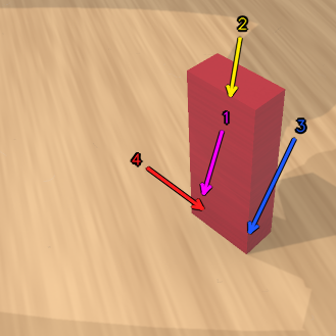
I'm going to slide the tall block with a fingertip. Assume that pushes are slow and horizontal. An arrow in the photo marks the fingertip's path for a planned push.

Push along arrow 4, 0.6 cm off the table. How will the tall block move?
It slides, and turns counterclockwise by about 15° (seen from above).
